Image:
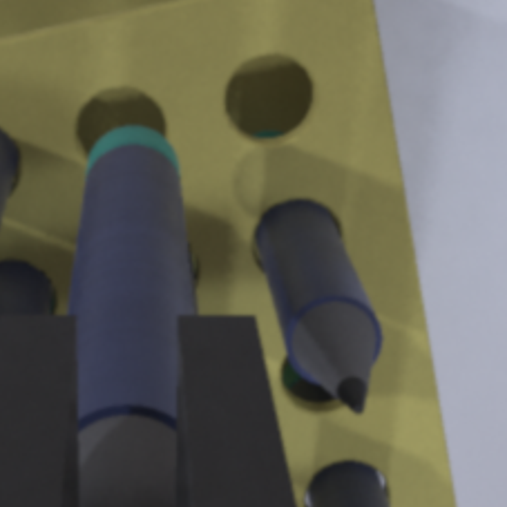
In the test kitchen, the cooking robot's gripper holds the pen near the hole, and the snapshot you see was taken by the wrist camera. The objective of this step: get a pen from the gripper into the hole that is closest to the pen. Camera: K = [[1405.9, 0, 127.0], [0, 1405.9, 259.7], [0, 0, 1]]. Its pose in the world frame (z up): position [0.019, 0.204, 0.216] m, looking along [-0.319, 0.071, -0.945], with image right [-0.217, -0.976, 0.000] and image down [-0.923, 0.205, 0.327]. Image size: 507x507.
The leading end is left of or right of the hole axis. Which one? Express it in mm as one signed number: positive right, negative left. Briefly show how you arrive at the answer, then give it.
Leading end at [133, 168], hole at [121, 132]
Gap along the axis ≈ 19.5 mm
Pushed straight in, it lands at [132, 127]
Its miss has a component of 11.1 px right
Scale that way ≈ 7.95 px/mm
Offset = 11.1 / 7.95 = 1.4 mm
Answer: +1.4
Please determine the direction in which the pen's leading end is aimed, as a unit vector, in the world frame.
[0.00, -0.01, -1.00]
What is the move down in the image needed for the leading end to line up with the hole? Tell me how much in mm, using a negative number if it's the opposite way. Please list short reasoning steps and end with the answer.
Leading end at [133, 168], hole at [121, 132]
Gap along the axis ≈ 19.5 mm
Pushed straight in, it lands at [132, 127]
Its miss has a component of 5.2 px up in the image
Scale that way ≈ 7.75 px/mm
Offset = 5.2 / 7.75 = 0.7 mm
Answer: +0.7
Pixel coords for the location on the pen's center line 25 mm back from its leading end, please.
[132, 238]
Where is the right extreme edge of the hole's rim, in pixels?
[166, 132]
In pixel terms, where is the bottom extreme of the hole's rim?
[121, 176]
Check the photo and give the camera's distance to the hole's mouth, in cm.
17.8 cm
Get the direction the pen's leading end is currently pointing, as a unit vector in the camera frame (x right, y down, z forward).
[0.01, -0.33, 0.94]
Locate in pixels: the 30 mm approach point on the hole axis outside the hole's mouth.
[120, 201]
